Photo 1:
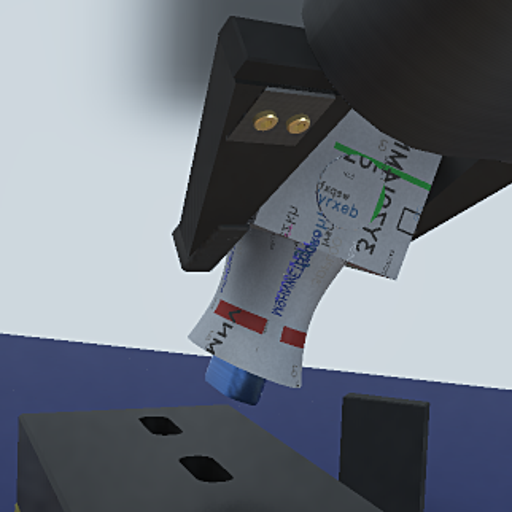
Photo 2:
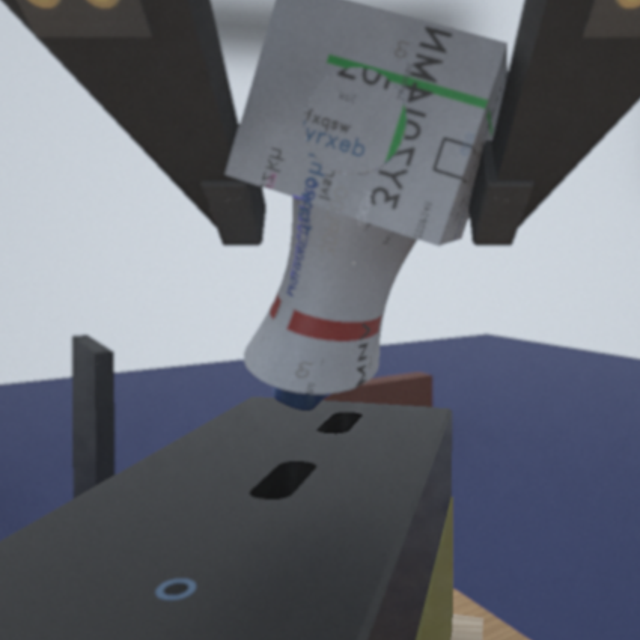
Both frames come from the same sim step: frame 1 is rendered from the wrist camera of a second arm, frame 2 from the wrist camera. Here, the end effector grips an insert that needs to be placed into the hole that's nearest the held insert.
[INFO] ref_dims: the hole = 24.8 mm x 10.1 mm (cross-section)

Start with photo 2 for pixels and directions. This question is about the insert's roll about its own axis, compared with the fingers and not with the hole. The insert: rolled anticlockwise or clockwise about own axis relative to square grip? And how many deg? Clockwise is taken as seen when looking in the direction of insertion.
13° clockwise
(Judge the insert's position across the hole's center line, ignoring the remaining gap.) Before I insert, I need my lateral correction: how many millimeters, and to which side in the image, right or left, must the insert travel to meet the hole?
4.7 mm, left
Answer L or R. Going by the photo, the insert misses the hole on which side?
R
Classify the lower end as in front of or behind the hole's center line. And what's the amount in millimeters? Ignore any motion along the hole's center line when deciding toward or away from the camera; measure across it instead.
3.5 mm in front
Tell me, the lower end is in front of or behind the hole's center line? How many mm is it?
3.5 mm in front
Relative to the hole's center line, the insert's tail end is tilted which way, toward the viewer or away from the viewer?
toward
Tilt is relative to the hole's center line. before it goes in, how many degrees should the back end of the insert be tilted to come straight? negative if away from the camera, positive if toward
-8°
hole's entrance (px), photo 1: (205, 468)
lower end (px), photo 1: (229, 392)
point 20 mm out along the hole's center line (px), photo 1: (207, 395)
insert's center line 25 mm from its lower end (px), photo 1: (261, 305)
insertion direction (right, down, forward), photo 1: [-0.04, 1.00, 0.07]
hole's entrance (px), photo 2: (284, 478)
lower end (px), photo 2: (305, 391)
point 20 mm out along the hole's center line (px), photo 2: (284, 393)
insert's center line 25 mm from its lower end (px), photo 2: (338, 289)
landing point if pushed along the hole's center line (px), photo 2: (305, 483)
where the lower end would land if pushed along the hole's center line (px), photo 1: (226, 468)
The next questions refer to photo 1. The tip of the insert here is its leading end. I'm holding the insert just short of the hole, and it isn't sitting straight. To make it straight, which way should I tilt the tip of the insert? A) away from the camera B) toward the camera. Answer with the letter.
A
